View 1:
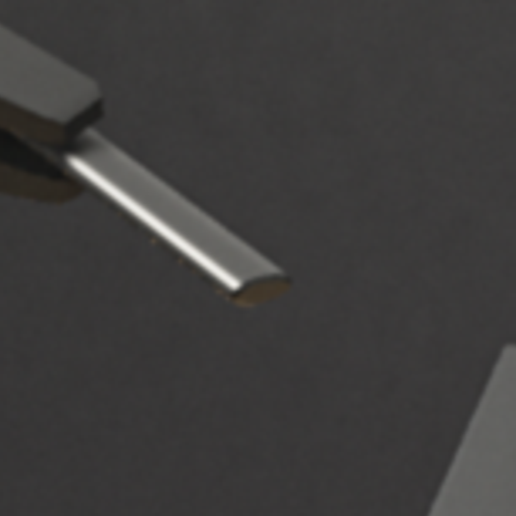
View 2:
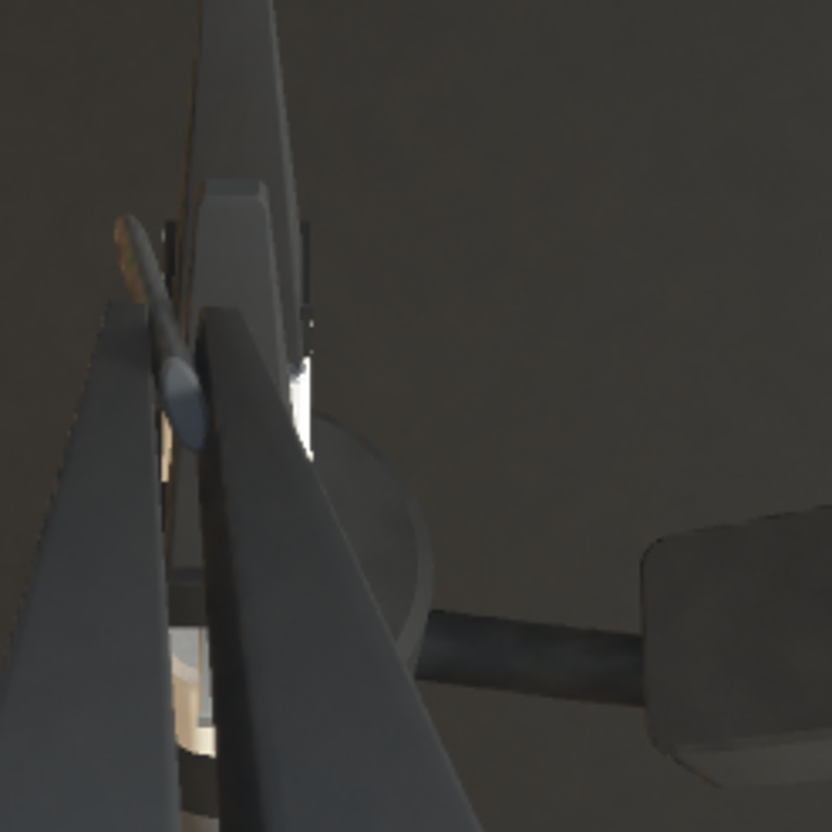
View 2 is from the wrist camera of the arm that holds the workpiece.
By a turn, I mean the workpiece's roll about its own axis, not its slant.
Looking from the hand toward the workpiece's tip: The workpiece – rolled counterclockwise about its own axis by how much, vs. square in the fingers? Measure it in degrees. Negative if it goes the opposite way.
20

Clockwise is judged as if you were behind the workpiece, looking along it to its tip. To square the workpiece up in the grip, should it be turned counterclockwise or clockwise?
Clockwise

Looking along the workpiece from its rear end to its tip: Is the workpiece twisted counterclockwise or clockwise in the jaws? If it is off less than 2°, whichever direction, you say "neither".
Counterclockwise
